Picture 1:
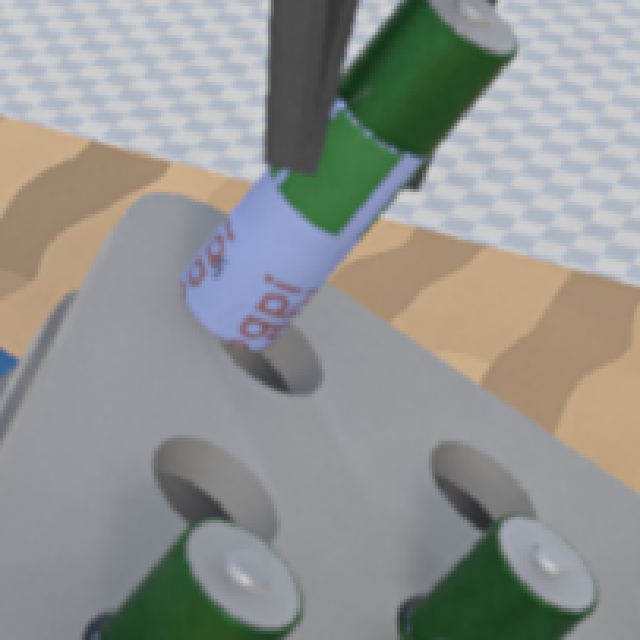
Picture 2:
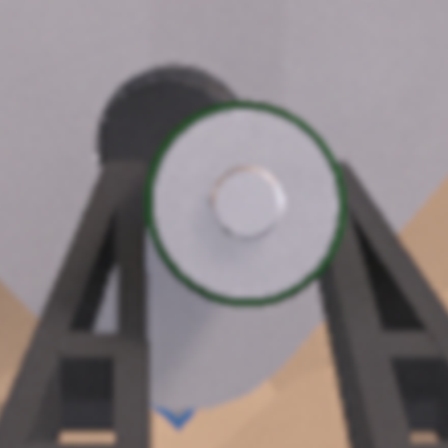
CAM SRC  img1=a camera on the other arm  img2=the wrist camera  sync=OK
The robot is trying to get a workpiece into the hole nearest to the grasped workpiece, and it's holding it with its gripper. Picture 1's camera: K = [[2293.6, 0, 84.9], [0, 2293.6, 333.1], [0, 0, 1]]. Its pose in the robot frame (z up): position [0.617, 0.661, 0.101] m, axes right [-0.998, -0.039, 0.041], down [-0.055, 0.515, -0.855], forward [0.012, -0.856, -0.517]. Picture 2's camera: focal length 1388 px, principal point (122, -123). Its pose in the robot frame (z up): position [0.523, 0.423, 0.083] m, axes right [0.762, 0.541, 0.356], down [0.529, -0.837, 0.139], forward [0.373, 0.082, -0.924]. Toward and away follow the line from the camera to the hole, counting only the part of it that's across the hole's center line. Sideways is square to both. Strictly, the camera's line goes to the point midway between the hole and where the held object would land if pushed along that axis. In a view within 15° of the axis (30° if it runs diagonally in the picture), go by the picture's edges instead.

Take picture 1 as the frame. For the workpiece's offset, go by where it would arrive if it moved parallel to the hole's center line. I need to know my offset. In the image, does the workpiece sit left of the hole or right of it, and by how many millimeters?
Left of it, 6.8 mm
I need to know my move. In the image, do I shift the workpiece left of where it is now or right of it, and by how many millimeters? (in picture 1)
Right of it, 6.8 mm
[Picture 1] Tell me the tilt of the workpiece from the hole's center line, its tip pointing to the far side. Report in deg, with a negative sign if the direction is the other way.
-1
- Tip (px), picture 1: (226, 309)
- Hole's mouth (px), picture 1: (267, 345)
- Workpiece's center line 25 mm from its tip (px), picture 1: (342, 168)
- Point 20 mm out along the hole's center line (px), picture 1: (358, 234)
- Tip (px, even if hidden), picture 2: (212, 195)
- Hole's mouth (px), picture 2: (173, 143)
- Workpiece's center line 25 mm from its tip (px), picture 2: (225, 198)
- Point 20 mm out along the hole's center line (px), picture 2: (181, 137)
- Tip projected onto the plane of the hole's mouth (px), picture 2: (212, 195)
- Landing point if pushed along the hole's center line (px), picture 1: (225, 311)
